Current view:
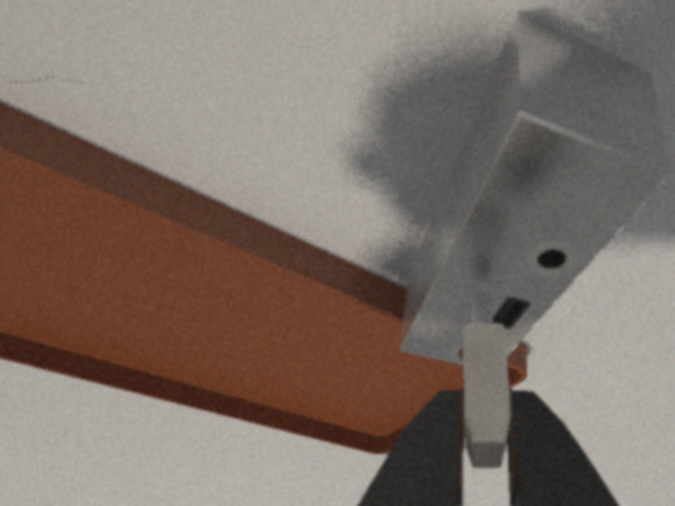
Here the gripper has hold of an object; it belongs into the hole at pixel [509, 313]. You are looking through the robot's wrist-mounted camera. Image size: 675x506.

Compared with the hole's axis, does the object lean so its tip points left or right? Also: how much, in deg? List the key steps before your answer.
Tip at (481, 309)
30 mm back along its center line: (485, 409)
If it were straight, that would be at (476, 418)
The difference has a component of 8.9 px right
At about 4.53 px/mm, that's 8.9 / 4.53 = 2.0 mm
Its rear end leans asin(2.0 / 30) = 4° that way, so its tip points left
=> left, 4 degrees

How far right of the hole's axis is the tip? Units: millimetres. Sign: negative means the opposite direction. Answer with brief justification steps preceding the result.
Tip at (481, 309), hole at (509, 313)
Gap along the axis ≈ 6.7 mm
Pushed straight in, it lands at (482, 287)
Its miss has a component of 27.6 px left
Scale that way ≈ 3.73 px/mm
Offset = 27.6 / 3.73 = 7.4 mm
=> -7.4

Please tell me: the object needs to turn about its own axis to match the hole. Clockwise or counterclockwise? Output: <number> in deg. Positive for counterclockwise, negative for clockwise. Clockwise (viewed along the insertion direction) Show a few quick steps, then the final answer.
Across its tip, its midline runs from (472, 309) to (490, 309)
Matched to the hole, that would run from (472, 306) to (489, 311)
So it's rolled about 21° counterclockwise
=> -21

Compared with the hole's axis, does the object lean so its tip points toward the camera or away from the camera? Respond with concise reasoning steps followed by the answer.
If it were straight, the object would be seen about 54° from end-on
It's seen about 46° from end-on
Its rear end leans 54 - 46 = 8° toward the camera, so its tip points away from the camera
=> away

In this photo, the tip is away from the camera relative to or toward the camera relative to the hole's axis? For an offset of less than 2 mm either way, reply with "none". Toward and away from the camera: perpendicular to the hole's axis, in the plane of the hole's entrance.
toward

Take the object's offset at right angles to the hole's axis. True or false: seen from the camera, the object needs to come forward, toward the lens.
False

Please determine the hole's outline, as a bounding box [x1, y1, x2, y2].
[492, 299, 527, 327]
